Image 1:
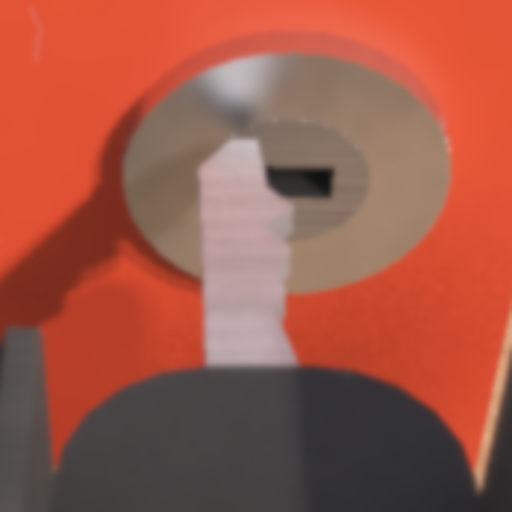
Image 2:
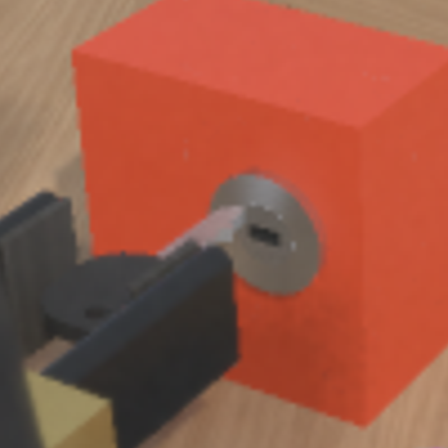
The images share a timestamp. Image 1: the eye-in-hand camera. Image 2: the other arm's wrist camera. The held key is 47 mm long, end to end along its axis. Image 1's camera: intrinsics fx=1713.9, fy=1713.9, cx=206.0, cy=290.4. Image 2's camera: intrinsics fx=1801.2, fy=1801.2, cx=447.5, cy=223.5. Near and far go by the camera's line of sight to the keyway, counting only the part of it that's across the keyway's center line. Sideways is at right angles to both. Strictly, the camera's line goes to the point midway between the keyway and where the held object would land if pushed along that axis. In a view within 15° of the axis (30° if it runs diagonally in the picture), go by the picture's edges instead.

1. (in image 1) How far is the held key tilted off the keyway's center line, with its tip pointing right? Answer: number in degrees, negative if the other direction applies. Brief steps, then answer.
Tip at (242, 153)
30 mm back along its center line: (263, 484)
If it were straight, that would be at (249, 492)
The difference has a component of 14.4 px right
At about 16.95 px/mm, that's 14.4 / 16.95 = 0.8 mm
Its back end leans asin(0.8 / 30) = 2° that way, so its tip points left
=> -2

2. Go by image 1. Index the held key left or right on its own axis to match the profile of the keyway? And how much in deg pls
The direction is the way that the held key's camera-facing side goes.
Right, 1°

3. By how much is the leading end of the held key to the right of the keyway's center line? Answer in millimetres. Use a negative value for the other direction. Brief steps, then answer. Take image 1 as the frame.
Tip at (242, 153), keyway at (286, 182)
Gap along the axis ≈ 2.1 mm
Pushed straight in, it lands at (242, 134)
Its miss has a component of 42.9 px left
Scale that way ≈ 13.69 px/mm
Offset = 42.9 / 13.69 = 3.1 mm
=> -3.1

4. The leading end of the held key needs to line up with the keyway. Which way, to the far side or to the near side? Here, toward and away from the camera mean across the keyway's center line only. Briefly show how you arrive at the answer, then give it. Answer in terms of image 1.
Image 1: tip at (242, 153), keyway at (286, 182)
Image 2: tip at (240, 213), keyway at (264, 235)
Let g be the gap along the axis, d the offset away from image 1's camera, and s the offset to the right in image 1
s ≈ -3.1 mm
In image 1 it looks -2.2 mm out along the axis: 0.68 g + 0.73 d + 0.01 s = -2.2
In image 2 it looks -5.7 mm across the axis (down is positive): 0.75 d + 0.66 s = -5.7
Solving: g = 2.0 mm, d = -4.9 mm
=> Far side
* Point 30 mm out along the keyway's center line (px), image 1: (301, 510)
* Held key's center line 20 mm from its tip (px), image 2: (175, 262)
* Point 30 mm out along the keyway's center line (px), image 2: (163, 314)
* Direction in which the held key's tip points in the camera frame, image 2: [0.46, -0.42, 0.78]
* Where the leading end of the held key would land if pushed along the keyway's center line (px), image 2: (246, 208)
